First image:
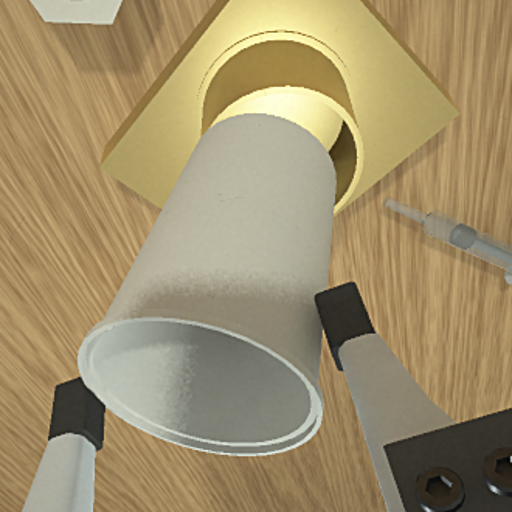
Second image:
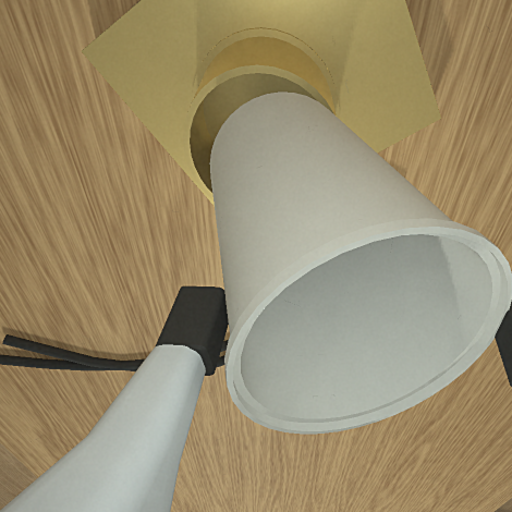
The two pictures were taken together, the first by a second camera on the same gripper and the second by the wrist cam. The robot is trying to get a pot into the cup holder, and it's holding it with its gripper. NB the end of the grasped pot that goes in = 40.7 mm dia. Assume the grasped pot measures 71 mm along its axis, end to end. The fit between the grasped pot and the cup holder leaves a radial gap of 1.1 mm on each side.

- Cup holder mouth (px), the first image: (280, 168)
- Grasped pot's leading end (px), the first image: (262, 180)
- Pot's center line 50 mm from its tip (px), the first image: (221, 318)
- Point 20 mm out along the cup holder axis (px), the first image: (284, 210)
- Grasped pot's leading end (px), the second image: (281, 168)
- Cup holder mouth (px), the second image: (264, 154)
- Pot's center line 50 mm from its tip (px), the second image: (336, 277)
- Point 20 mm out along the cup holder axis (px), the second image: (261, 188)
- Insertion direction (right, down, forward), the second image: [-0.06, -0.73, 0.68]
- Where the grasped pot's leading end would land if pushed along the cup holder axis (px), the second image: (281, 159)
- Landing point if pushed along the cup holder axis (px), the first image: (261, 168)
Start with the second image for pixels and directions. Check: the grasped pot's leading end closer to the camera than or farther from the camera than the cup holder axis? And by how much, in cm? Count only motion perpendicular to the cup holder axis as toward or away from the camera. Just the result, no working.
Farther, 0.11 cm
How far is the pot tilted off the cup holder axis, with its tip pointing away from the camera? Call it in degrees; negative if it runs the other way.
2
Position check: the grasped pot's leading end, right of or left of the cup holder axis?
Right
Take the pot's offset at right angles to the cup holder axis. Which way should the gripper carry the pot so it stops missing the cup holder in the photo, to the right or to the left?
It should carry it to the left.
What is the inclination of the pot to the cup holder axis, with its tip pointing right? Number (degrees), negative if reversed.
-13
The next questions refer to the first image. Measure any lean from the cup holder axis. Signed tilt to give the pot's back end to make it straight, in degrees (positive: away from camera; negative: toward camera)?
-3°
